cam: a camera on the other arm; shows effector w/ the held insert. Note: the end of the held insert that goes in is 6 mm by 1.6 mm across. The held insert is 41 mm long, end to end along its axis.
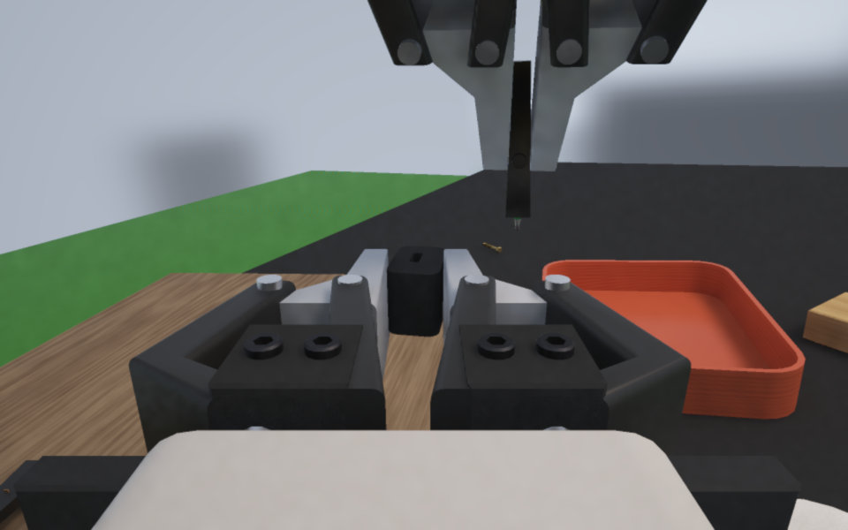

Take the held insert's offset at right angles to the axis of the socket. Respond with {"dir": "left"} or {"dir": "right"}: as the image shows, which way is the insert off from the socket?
{"dir": "right"}
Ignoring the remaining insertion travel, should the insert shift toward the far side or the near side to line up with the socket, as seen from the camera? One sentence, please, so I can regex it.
It should shift toward the near side.
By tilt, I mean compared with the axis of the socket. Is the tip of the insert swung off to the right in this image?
Yes.
